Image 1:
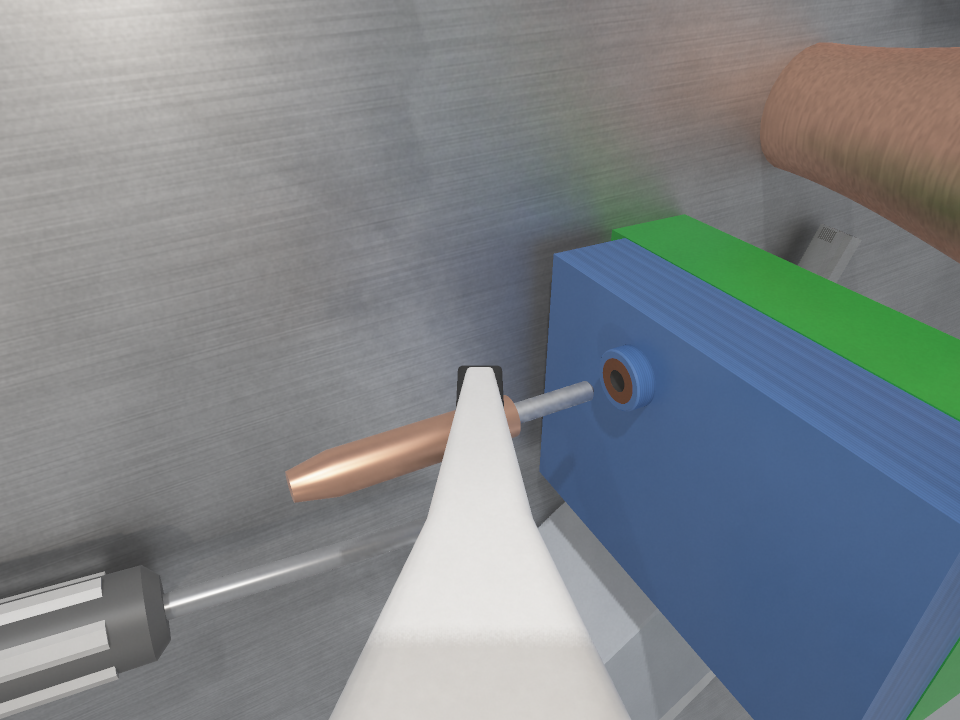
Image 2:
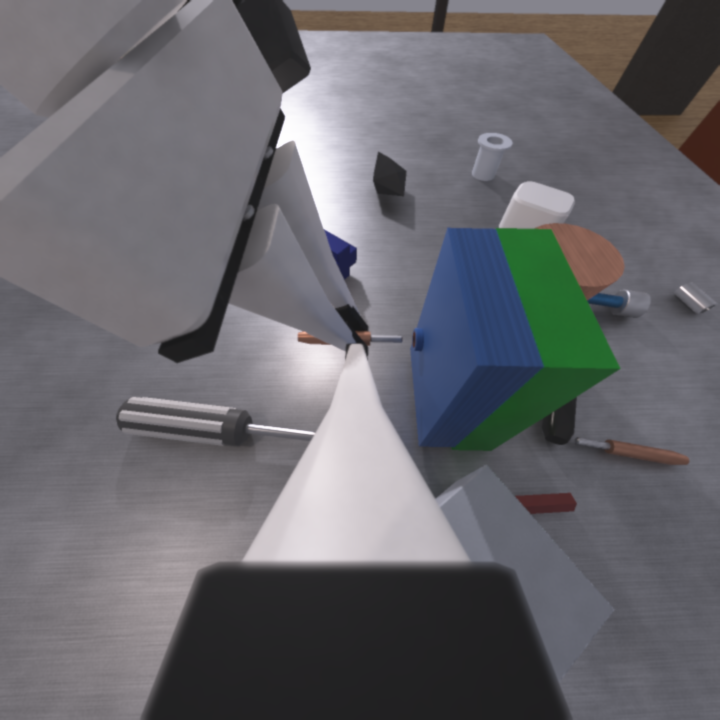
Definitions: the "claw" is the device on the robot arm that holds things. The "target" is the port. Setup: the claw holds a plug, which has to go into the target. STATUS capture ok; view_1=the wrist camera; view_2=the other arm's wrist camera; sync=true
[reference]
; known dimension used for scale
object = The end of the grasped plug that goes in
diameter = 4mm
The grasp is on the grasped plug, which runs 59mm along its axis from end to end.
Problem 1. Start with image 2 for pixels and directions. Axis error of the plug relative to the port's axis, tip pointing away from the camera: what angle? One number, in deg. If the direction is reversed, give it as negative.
0

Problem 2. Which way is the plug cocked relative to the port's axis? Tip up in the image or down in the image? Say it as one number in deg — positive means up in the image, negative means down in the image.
0
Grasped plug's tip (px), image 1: [589, 389]
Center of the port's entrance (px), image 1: [617, 381]
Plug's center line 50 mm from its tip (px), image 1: [341, 470]
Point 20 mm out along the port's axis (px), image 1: [531, 408]
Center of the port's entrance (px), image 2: [414, 339]
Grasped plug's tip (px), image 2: [402, 339]
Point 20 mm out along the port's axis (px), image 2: [378, 338]
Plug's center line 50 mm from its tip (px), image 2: [313, 337]
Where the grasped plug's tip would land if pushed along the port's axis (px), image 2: [414, 339]
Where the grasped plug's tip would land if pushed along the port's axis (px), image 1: [617, 381]
